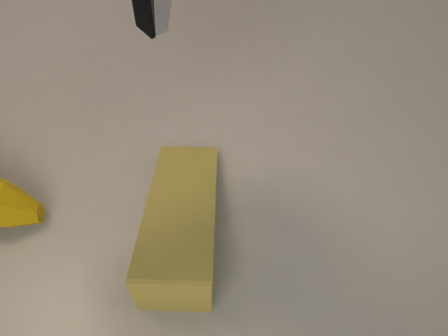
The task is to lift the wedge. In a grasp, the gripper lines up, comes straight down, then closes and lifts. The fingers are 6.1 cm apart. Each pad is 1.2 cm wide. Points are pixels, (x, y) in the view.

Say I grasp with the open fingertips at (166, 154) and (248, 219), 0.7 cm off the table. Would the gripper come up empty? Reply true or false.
true
